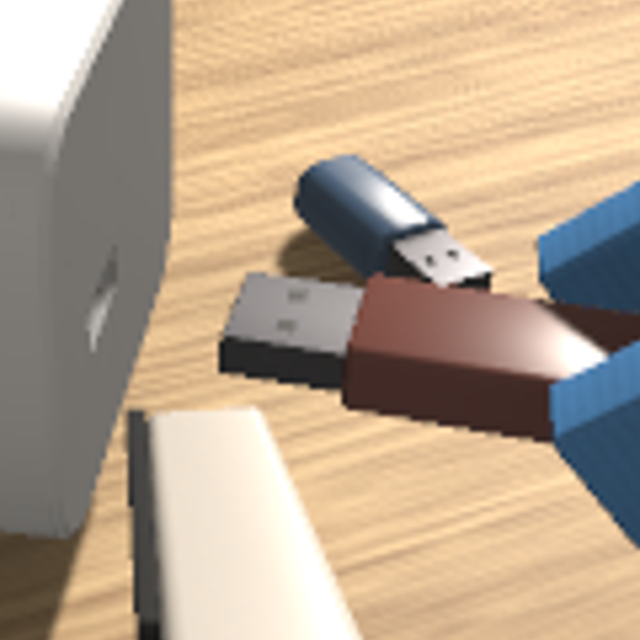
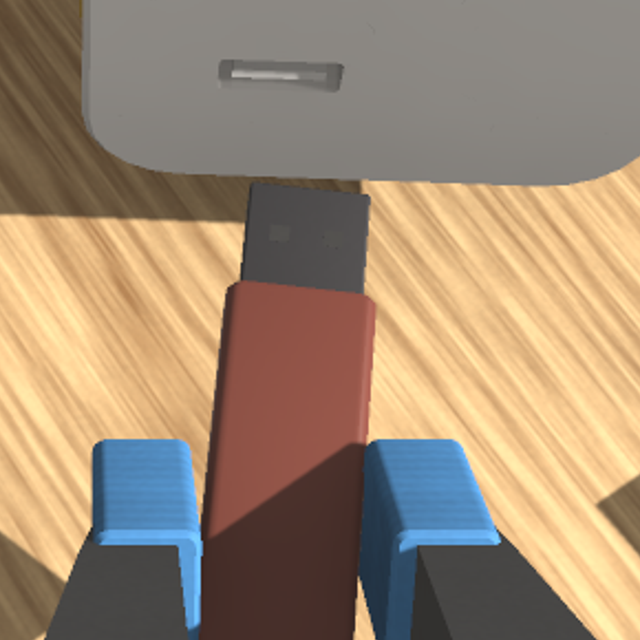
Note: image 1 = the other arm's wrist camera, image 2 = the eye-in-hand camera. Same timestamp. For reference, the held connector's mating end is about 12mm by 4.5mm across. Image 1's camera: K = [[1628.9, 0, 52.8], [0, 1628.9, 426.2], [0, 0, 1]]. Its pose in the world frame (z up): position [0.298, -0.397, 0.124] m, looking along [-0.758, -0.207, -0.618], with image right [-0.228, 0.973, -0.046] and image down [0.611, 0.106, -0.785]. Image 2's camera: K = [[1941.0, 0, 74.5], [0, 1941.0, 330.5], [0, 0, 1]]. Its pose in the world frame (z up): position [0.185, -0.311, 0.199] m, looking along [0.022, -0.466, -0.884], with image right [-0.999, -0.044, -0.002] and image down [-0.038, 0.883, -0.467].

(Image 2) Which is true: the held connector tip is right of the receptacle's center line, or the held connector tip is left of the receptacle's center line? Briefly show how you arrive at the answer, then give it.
Tip at [308, 198], receptacle at [279, 76]
Gap along the axis ≈ 12.3 mm
Pushed straight in, it lands at [307, 97]
Its miss has a component of 27.0 px right
Scale that way ≈ 9.81 px/mm
Offset = 27.0 / 9.81 = 2.8 mm
Answer: Right

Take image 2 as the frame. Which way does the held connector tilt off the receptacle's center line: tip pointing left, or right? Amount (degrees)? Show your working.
Tip at [308, 198]
30 mm back along its center line: [284, 472]
If it were straight, that would be at [312, 472]
The difference has a component of 27.9 px left
At about 10.78 px/mm, that's 27.9 / 10.78 = 2.6 mm
Its tail end leans asin(2.6 / 30) = 5° that way, so its tip points right
Answer: Right, 5°

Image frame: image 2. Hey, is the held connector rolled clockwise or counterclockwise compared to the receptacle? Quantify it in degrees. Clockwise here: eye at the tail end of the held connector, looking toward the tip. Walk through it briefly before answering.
Across its tip, its midline runs from [248, 191] to [368, 205]
Matched to the receptacle, that would run from [248, 191] to [368, 204]
So it's rolled about 0°
Answer: 0°

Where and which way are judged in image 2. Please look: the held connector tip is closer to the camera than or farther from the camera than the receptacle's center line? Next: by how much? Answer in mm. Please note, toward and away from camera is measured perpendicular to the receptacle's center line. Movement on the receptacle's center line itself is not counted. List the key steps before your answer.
Image 2: tip at [308, 198], receptacle at [279, 76]
Image 1: tip at [233, 320], receptacle at [103, 296]
Let g be the gap along the axis, d the offset away from image 2's camera, and s the offset to the right in image 2
s ≈ 2.7 mm
In image 2 it looks 12.2 mm out along the axis: 0.82 g + 0.58 d = 12.2
In image 1 it looks 1.1 mm across the axis (down is positive): 0.76 d - 0.65 s = 1.1
Solving: g = 12.2 mm, d = 3.8 mm
Answer: Farther, 3.8 mm
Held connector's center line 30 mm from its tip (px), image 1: [547, 370]
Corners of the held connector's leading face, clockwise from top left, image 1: [247, 269], [245, 306], [217, 374], [219, 335]
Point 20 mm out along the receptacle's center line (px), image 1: [310, 316]
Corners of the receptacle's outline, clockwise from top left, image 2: [219, 59], [344, 63], [338, 92], [216, 88]
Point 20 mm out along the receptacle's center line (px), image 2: [280, 245]
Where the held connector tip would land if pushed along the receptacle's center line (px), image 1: [110, 309]

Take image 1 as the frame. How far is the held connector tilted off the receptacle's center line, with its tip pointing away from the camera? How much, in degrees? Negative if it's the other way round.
3

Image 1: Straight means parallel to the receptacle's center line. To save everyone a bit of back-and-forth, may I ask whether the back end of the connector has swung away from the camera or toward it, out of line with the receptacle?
Toward

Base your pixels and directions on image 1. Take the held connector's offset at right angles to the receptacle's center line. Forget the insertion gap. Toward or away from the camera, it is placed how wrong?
Too far away from the camera

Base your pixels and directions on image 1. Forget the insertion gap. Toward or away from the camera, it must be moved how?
Toward the camera
